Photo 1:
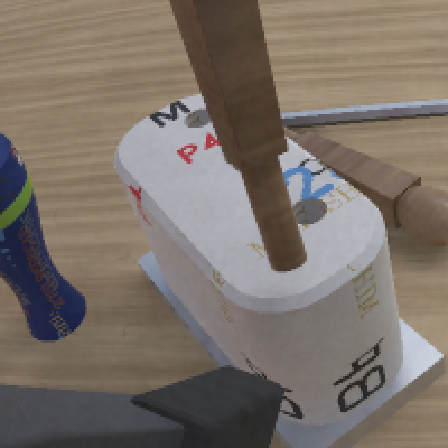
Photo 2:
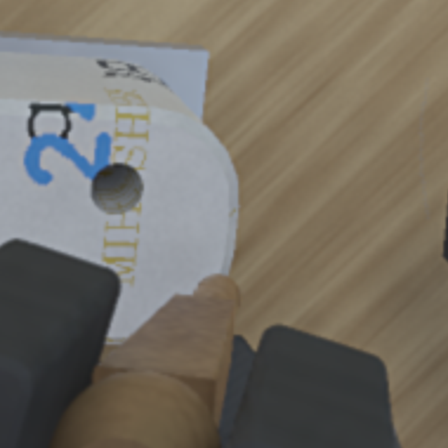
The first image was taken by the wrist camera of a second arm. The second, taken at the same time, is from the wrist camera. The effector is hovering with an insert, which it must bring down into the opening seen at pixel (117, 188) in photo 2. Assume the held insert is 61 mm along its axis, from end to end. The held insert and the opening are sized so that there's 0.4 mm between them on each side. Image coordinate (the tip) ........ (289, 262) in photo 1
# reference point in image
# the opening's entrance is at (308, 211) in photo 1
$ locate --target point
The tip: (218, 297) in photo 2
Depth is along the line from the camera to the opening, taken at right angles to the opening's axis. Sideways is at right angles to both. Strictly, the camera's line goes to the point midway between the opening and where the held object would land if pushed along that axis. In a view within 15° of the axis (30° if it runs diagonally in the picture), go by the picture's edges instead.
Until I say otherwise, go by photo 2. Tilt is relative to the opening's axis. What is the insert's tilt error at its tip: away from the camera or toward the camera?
The tip is off by 16.9° away from the camera.

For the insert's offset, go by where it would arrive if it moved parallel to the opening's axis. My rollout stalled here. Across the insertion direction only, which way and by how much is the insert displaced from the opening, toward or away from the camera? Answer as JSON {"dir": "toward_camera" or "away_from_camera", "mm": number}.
{"dir": "away_from_camera", "mm": 14.8}

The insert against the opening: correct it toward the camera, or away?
toward the camera

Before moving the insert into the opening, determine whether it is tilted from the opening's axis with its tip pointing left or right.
right

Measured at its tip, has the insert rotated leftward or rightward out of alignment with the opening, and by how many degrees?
Rightward, 11.5°
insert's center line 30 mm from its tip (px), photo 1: (225, 44)
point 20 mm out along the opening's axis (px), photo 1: (283, 104)
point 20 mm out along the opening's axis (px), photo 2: (147, 245)
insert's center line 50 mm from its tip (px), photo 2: (145, 441)
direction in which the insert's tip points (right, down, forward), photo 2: [0.06, 0.04, 1.00]
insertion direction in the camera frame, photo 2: [-0.26, -0.11, 0.96]
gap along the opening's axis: 5.3 mm
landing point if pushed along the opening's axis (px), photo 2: (207, 280)
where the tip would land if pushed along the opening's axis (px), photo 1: (297, 288)
